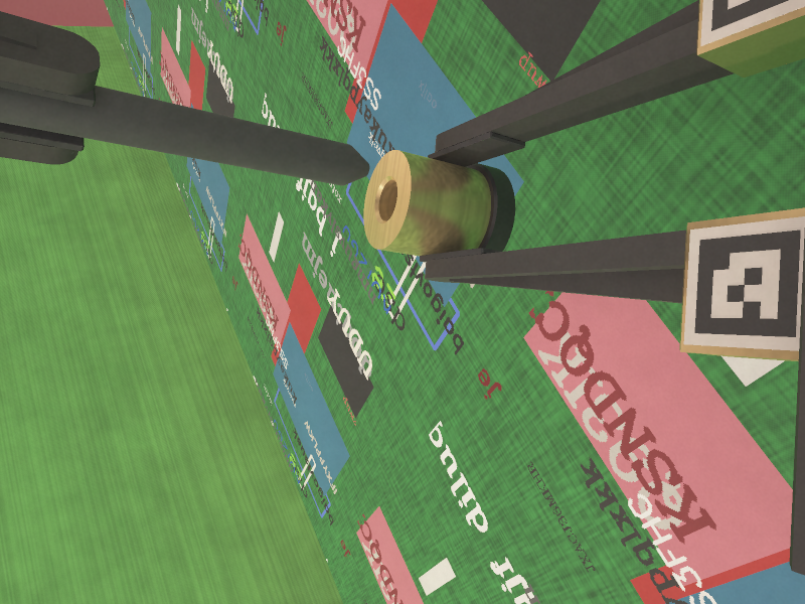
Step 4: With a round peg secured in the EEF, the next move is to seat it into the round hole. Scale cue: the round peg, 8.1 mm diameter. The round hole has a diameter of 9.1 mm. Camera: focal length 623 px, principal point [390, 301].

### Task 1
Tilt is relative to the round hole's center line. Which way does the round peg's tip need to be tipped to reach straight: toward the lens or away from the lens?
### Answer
Toward the lens, by 8°.

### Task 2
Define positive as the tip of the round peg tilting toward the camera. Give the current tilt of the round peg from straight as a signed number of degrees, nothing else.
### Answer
-8

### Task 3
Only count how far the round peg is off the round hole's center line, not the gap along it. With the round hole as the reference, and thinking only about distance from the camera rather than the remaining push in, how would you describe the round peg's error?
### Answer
Closer to the camera than the target

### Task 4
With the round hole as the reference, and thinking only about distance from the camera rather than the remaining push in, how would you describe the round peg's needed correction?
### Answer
Further from the camera

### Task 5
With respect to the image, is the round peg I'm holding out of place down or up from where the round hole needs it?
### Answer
up
